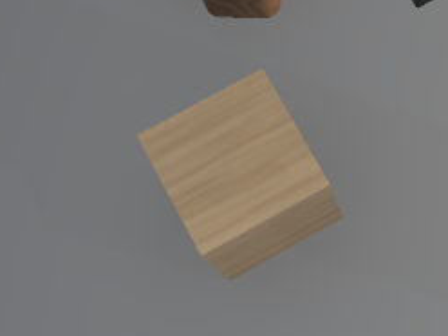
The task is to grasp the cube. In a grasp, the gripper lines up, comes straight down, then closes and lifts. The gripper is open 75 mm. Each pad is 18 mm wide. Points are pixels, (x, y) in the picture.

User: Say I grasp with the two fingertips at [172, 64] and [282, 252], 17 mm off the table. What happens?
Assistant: It's held firmly, and lifts cleanly.
